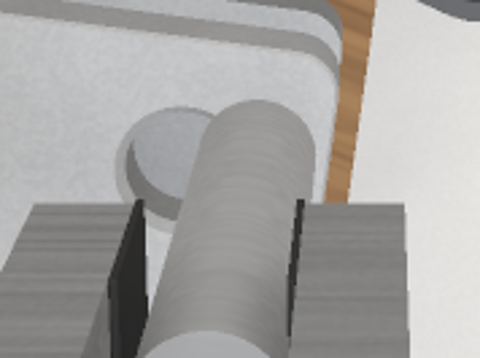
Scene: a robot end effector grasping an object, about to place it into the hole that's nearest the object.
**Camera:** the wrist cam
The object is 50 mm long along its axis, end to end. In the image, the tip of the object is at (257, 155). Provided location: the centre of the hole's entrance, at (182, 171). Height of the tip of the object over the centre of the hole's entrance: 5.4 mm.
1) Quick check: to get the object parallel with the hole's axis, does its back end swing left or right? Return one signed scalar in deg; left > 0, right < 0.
0
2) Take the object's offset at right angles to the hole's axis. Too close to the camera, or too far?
Too close.
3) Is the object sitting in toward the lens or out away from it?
in
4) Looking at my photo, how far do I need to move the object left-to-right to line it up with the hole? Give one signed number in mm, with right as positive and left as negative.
-8 mm
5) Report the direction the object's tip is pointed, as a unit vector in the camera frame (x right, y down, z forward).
[0.00, -0.18, 0.98]
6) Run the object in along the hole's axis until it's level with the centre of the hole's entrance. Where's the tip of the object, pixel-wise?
(261, 136)
